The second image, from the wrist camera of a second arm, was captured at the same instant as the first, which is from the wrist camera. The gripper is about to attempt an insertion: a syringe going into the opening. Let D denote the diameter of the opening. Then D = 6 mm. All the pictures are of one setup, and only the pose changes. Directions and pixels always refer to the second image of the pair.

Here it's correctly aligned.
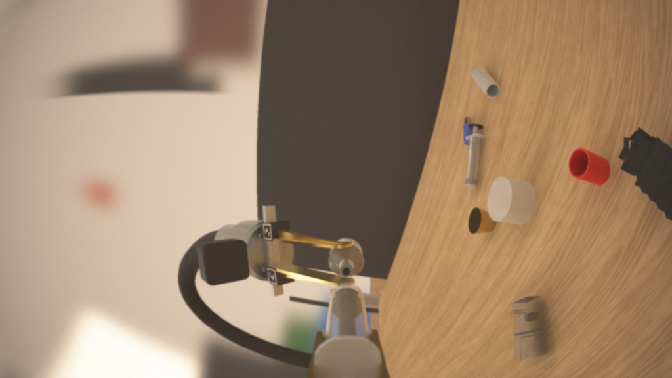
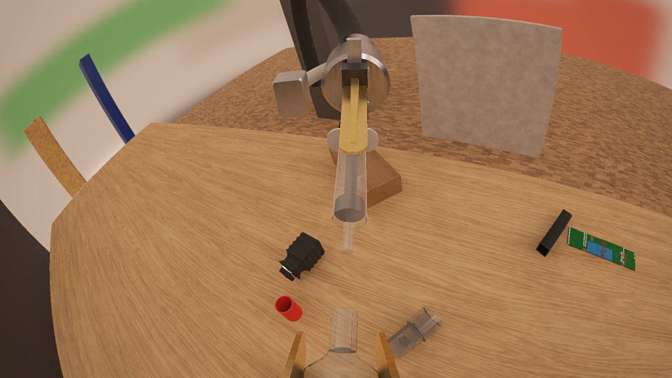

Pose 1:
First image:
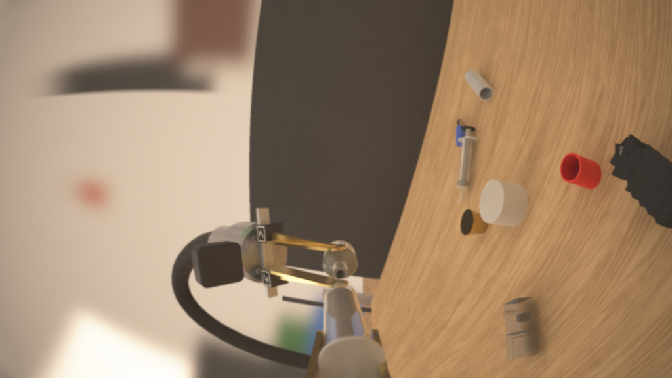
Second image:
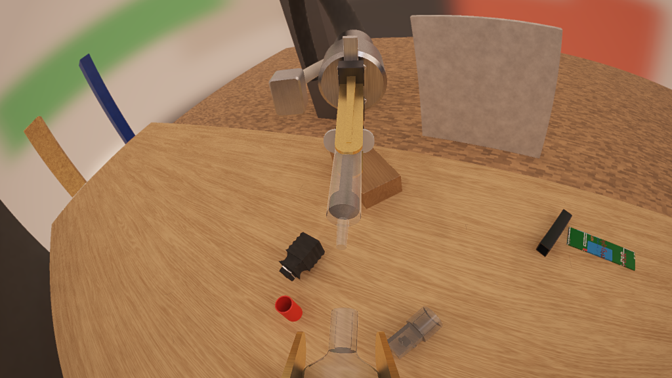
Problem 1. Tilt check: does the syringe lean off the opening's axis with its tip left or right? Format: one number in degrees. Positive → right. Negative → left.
-0.4
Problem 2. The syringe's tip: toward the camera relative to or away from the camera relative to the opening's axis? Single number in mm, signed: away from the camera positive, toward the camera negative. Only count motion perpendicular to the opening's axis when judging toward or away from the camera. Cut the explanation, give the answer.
-0.9

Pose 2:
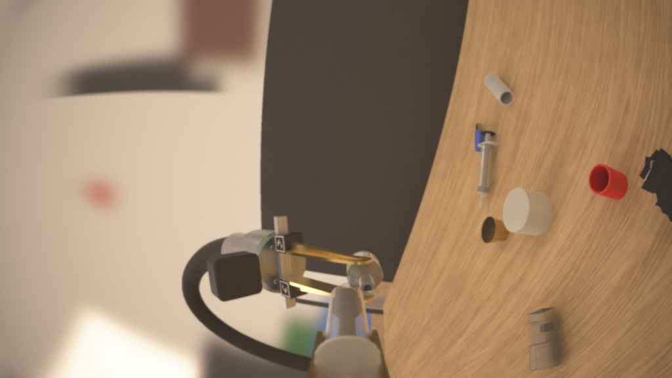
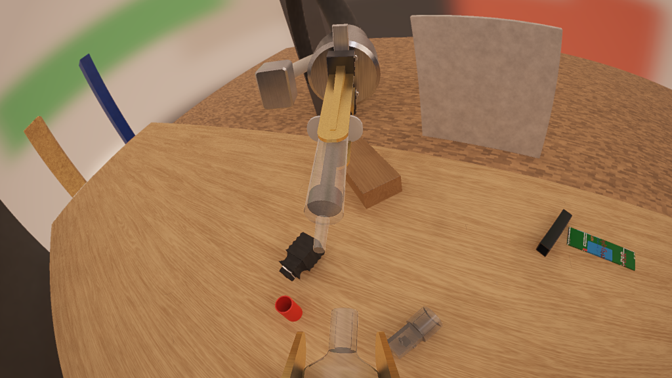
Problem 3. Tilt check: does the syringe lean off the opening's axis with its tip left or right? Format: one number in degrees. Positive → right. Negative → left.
0.0
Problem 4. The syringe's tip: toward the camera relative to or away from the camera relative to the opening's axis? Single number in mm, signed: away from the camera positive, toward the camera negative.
-12.3

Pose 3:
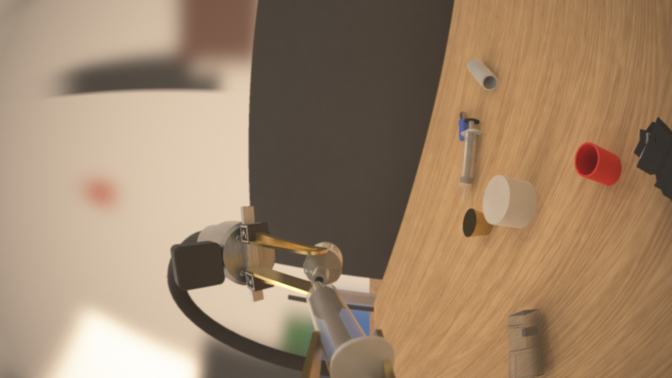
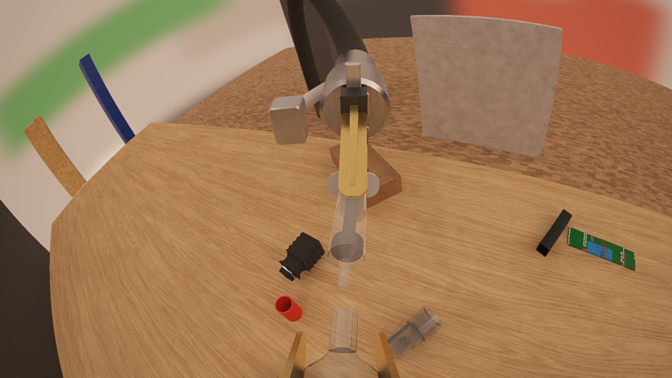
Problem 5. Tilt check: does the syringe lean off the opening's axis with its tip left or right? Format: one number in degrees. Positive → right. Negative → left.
-2.0
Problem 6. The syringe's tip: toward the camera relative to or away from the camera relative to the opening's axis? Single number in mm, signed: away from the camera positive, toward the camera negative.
0.0
